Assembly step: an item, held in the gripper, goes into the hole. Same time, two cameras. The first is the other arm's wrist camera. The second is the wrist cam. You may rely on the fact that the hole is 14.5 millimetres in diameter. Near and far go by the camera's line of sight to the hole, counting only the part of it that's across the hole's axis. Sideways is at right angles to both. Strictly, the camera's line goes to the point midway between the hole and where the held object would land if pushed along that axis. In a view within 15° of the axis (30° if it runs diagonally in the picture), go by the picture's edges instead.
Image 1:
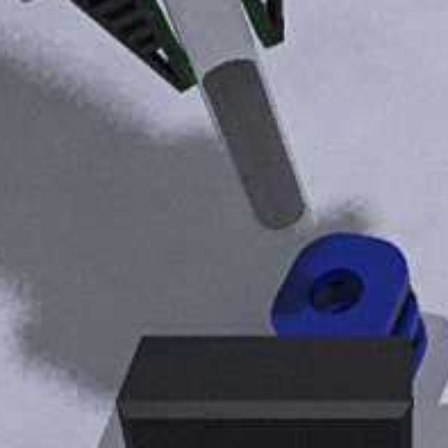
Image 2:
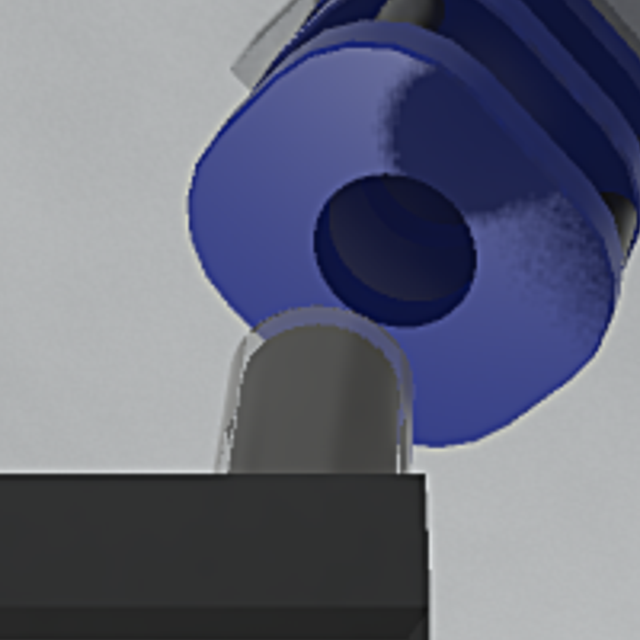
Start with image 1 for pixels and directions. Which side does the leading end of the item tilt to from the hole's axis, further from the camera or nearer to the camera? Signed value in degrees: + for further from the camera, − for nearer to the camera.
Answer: -12.9
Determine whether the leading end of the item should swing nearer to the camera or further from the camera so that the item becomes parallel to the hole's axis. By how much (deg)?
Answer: Further, 12.9 degrees
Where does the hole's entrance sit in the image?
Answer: [335, 291]
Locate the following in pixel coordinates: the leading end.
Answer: [283, 218]
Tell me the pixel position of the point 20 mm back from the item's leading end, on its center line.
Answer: [254, 141]
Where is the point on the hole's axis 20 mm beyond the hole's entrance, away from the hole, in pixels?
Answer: [315, 240]
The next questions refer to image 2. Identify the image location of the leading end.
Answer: [321, 378]
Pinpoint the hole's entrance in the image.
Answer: [394, 252]
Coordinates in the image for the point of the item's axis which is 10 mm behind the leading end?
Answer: [314, 461]
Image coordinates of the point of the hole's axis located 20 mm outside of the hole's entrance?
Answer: [332, 369]
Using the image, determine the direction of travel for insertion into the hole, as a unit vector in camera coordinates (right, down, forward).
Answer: [0.25, -0.62, 0.75]
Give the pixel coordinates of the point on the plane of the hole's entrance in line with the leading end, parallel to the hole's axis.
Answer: [414, 205]
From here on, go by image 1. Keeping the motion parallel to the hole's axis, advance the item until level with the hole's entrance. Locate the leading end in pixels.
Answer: [317, 294]
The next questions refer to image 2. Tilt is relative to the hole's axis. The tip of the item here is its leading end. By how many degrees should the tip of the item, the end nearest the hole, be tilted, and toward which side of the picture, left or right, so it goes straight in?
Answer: 12.8° to the right
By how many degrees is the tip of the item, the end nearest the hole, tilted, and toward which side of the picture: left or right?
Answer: 12.8° to the left
